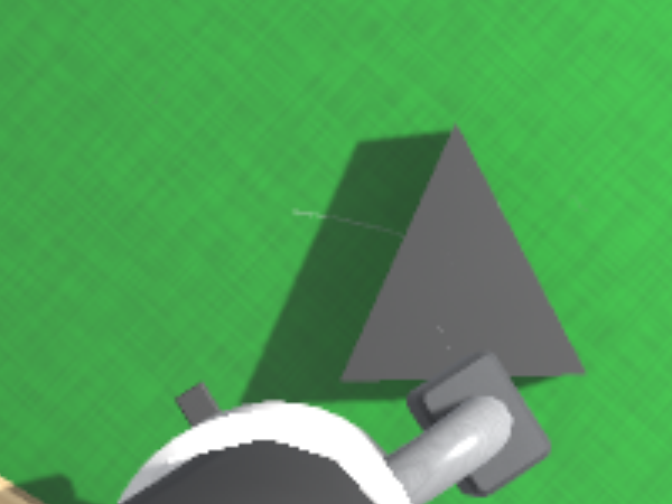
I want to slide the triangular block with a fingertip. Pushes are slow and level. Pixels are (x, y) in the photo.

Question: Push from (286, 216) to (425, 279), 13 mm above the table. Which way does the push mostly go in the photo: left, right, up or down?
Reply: right

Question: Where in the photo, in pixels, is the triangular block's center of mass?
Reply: (459, 292)

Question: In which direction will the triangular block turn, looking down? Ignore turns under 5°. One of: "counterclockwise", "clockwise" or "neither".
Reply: neither
